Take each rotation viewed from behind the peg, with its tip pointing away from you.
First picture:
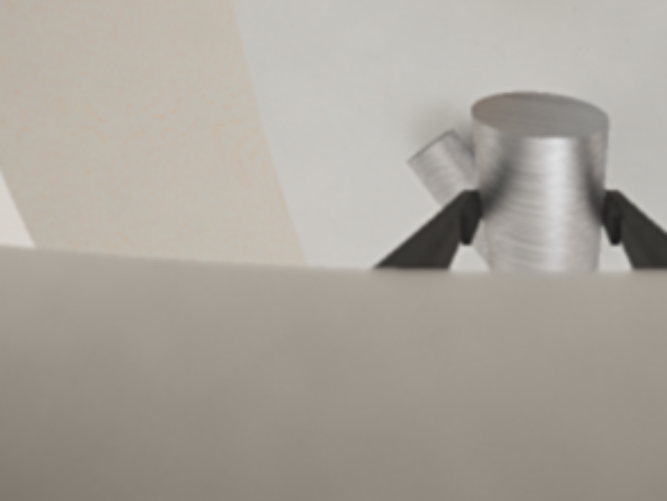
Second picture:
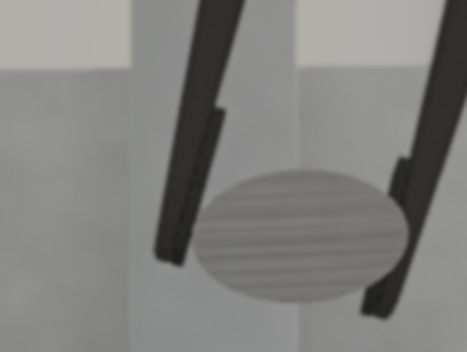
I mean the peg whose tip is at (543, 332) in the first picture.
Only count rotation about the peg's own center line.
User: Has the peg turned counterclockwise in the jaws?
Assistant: No
